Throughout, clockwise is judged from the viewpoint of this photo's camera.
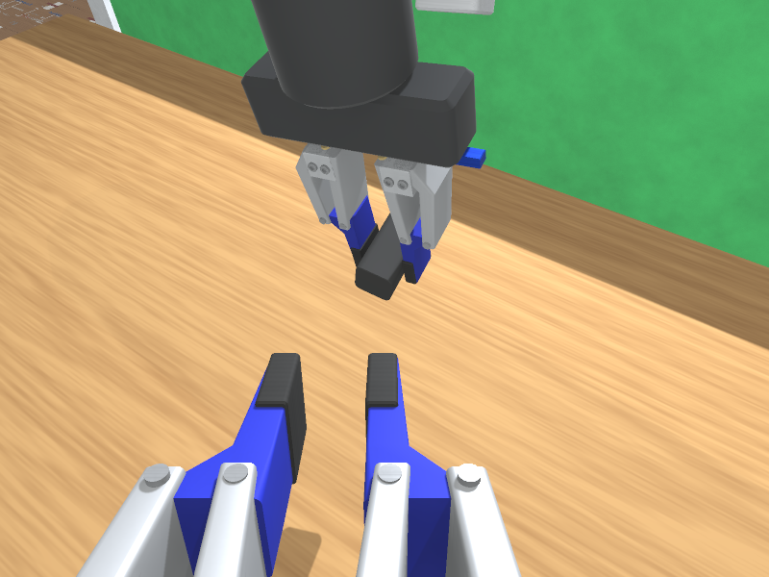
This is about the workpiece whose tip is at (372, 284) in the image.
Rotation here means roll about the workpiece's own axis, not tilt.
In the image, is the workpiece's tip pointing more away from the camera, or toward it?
Toward

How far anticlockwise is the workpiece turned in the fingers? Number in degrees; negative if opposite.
-16.8
